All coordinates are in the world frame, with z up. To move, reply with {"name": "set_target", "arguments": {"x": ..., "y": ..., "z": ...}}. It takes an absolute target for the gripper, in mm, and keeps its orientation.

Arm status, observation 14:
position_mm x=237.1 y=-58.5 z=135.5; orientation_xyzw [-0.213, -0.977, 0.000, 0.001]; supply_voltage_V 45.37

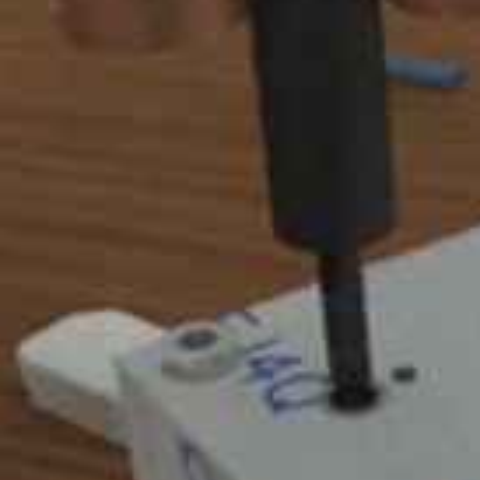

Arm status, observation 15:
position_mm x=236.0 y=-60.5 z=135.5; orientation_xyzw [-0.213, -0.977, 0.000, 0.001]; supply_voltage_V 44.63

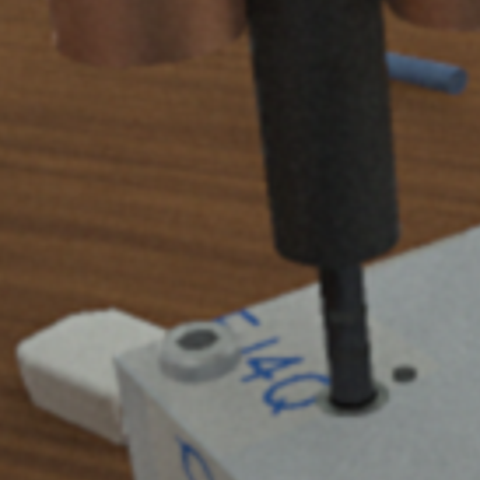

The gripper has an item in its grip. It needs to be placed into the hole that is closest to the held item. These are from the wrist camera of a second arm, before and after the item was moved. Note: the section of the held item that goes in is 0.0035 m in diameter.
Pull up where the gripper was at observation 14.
x=237.1 y=-58.5 z=135.5
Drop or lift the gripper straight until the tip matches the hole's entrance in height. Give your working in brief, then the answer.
Now at x=236.0 y=-60.5 z=135.5
Move by x=0.0 y=0.0 z=-0.2
x: 236.0 + 0.0 = 236.0
y: -60.5 + 0.0 = -60.5
z: 135.5 - 0.2 = 135.3
Answer: {"name": "set_target", "arguments": {"x": 236.0, "y": -60.5, "z": 135.3}}
